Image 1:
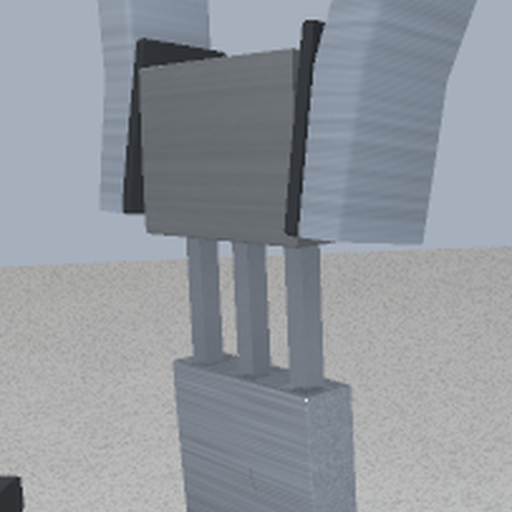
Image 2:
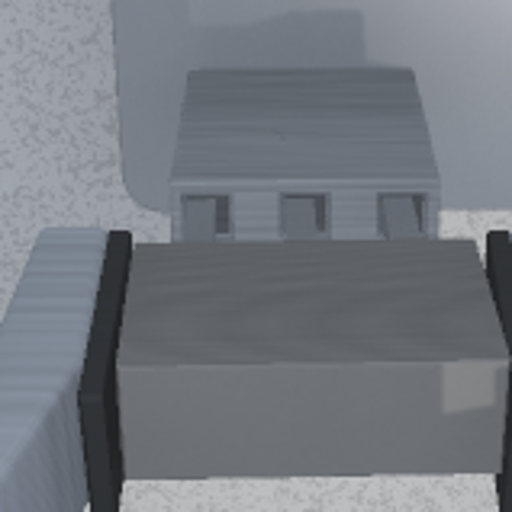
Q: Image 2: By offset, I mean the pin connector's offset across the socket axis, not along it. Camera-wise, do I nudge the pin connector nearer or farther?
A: farther
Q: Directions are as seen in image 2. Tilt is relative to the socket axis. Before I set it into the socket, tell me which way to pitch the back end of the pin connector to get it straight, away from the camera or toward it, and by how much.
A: Toward the camera by 2°
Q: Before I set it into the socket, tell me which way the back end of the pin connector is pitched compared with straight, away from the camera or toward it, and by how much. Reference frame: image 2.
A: Away from the camera by 2°
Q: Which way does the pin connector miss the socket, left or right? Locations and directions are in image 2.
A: left
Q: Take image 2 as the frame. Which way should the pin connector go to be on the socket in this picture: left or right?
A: right
